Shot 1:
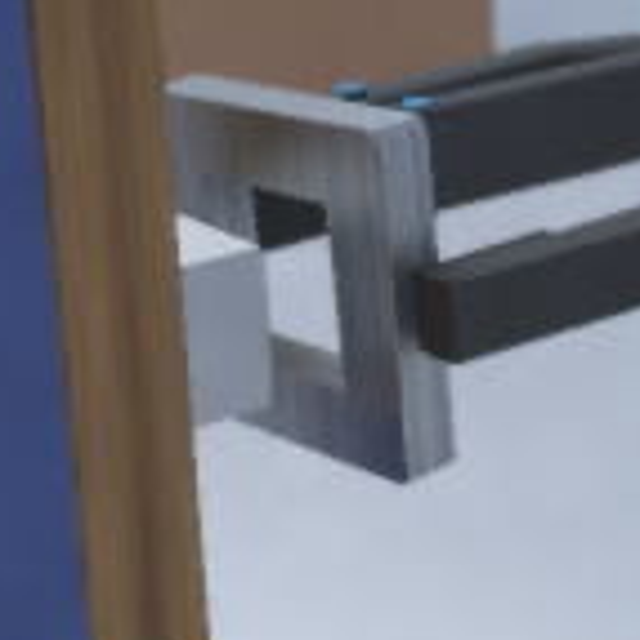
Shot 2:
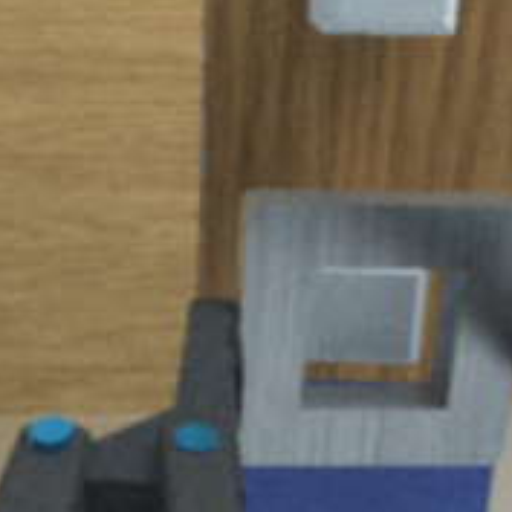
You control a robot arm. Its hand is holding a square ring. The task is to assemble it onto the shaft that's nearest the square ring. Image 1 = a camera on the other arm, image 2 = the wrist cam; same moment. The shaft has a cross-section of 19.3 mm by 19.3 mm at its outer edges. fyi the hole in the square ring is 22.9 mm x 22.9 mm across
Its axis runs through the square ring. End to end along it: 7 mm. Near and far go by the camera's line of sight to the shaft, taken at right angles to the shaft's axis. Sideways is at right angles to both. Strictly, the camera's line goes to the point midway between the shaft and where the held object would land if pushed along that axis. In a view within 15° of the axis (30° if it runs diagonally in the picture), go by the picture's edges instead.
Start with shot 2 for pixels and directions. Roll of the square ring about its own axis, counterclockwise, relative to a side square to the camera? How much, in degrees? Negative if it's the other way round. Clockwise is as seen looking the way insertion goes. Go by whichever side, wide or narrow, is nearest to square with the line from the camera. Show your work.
Across its leading end, its midline runs from (232,318) to (497,320)
Square to the camera, that would run from (253,389) to (482,246)
So it's rolled about 36° clockwise
Answer: -36
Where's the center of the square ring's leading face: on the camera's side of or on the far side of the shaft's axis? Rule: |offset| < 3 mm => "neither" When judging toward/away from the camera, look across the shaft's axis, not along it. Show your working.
Shot 2: leading end at (366,319), shaft at (366,316)
Shot 1: leading end at (270,279), shaft at (233,301)
Let g be the gap along the axis, d the offset away from shot 2's camera, and s the offset to the right in shot 2
s ≈ -0.3 mm
In shot 2 it looks 0.4 mm out along the axis: 0.49 g + 0.87 d = 0.4
In shot 1 it looks 5.0 mm out along the axis: 0.87 g - 0.37 d - 0.34 s = 5.0
Solving: g = 4.7 mm, d = -2.2 mm
Answer: neither
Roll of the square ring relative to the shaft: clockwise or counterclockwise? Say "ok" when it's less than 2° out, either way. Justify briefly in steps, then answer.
Across its leading end, its midline runs from (232,318) to (497,320)
Matched to the shaft, that would run from (232,320) to (498,317)
So it's rolled about 1° clockwise
Answer: ok
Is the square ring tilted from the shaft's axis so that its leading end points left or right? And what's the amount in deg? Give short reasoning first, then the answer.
Leading end at (366,319)
10 mm back along its center line: (386,349)
If it were straight, that would be at (380,351)
The difference has a component of 7.1 px right
At about 6.96 px/mm, that's 7.1 / 6.96 = 1.0 mm
Its back end leans asin(1.0 / 10) = 6° that way, so its leading end points left
Answer: left, 6°
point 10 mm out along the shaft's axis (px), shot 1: (302,281)
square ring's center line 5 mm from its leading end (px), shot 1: (302,267)
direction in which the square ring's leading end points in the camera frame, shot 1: [-0.78, 0.26, -0.57]
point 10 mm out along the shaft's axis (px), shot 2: (380,347)
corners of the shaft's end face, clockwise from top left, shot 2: (323,271), (418,274), (409,359), (317,356)
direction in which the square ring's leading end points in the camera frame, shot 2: [-0.04, -0.24, 0.97]
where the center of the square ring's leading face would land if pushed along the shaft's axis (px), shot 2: (360,305)
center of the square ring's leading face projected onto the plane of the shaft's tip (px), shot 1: (237,289)
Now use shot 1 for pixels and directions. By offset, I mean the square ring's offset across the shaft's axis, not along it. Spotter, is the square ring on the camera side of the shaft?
Yes
